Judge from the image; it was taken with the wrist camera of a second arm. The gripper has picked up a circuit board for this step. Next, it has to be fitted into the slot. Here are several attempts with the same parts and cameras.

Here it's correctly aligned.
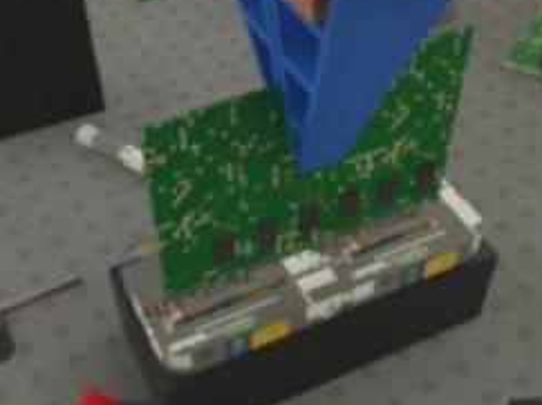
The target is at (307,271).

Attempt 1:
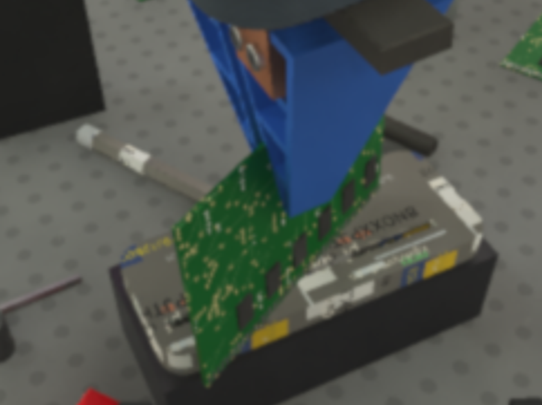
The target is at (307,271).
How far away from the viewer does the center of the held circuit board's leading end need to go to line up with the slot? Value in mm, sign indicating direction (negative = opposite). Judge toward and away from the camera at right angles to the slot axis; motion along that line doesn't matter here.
4.8
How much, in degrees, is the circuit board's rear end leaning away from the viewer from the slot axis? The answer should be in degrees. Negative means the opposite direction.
-0.5

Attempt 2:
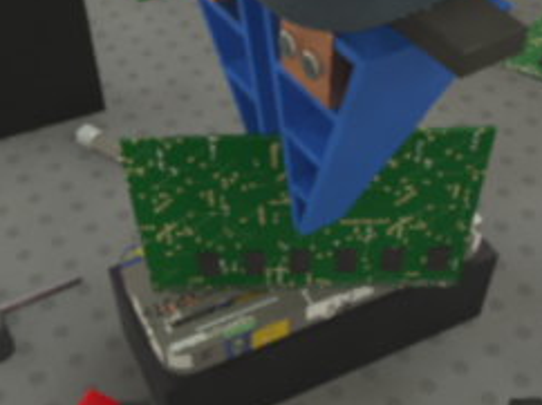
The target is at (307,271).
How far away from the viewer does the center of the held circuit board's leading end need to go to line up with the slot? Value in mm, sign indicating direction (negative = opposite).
8.1
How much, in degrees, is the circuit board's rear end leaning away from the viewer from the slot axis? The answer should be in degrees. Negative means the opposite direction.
-3.2

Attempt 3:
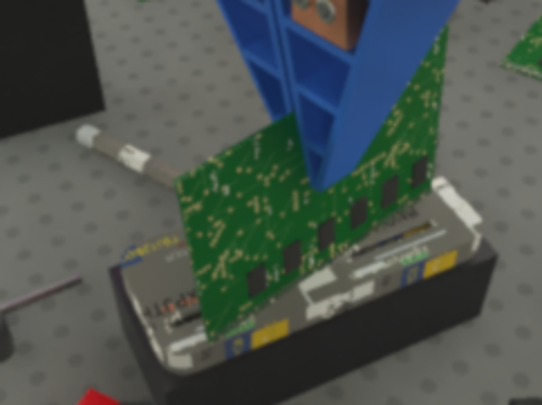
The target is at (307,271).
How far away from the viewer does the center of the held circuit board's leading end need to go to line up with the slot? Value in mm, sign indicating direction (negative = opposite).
-2.5
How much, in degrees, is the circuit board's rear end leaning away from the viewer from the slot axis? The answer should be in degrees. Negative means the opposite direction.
0.6

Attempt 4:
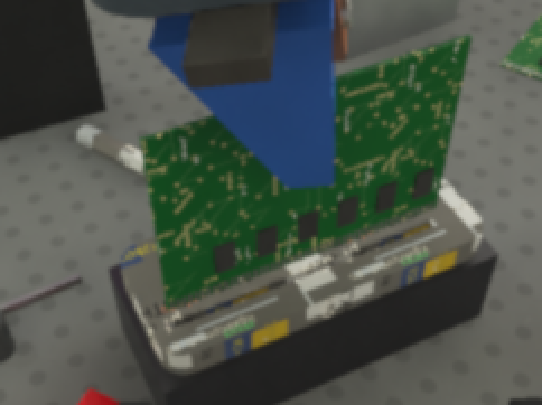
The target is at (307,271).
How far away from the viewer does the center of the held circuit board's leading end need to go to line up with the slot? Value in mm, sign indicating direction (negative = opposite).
0.1
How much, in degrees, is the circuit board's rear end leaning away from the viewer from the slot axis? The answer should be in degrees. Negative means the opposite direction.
-0.1

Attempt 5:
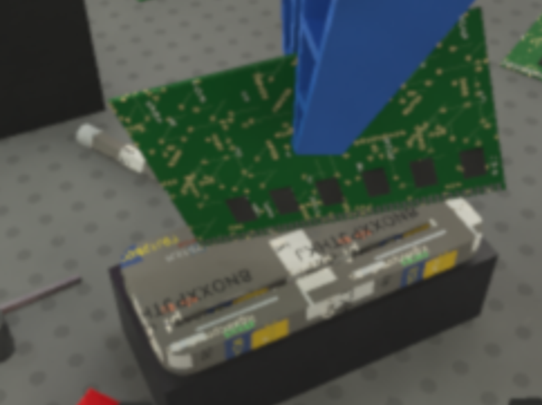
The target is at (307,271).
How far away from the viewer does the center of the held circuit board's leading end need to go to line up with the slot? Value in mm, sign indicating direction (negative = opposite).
-5.0
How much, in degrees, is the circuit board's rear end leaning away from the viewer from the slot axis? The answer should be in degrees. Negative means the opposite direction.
-6.8

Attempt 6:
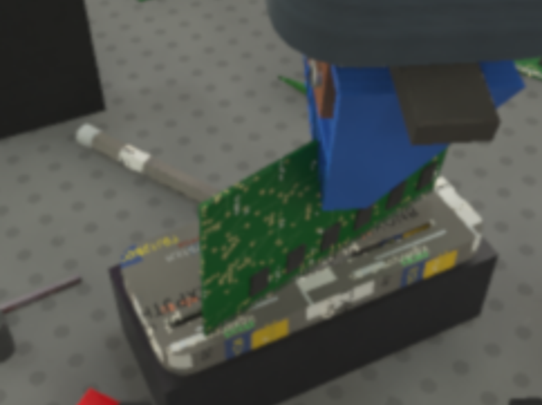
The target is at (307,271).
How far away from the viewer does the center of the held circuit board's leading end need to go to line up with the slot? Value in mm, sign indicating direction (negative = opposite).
-3.9
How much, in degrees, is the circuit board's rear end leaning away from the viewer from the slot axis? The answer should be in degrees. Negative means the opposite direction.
-8.0
